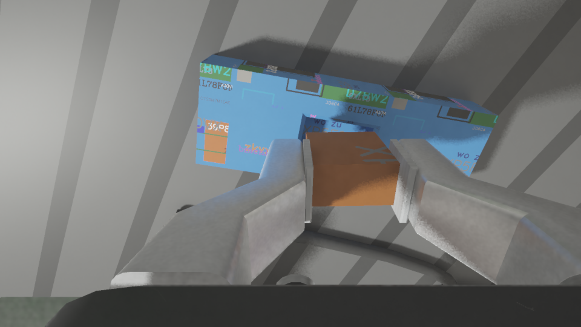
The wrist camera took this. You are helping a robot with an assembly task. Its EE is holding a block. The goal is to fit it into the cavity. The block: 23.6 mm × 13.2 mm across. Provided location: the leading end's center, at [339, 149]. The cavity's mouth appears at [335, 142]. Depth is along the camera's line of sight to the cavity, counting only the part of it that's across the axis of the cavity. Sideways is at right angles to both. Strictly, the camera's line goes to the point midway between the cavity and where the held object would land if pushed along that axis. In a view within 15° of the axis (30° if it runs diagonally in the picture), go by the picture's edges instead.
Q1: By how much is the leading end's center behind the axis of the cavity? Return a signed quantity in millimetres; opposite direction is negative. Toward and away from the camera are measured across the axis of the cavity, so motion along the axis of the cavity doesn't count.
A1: -0.6

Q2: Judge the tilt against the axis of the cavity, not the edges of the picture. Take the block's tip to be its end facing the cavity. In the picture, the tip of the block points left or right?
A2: left

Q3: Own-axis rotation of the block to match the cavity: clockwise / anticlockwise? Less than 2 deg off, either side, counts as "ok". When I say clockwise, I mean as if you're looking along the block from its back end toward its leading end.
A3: Clockwise

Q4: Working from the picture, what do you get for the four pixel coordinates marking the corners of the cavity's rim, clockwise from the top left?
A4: [306, 118], [375, 129], [363, 166], [298, 155]

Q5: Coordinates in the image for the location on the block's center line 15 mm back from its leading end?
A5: [347, 168]

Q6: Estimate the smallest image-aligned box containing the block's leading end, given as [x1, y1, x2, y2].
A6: [305, 131, 374, 167]

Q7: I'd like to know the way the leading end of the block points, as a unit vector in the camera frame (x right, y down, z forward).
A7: [-0.03, -0.43, 0.90]

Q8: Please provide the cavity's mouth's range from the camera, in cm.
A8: 12.0 cm

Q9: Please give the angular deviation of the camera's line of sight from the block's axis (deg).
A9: 25

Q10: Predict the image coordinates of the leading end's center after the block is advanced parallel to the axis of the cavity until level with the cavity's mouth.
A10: [336, 141]

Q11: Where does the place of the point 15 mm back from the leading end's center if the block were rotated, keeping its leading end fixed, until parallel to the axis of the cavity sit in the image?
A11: [345, 169]

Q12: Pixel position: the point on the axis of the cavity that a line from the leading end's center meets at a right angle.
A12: [338, 151]
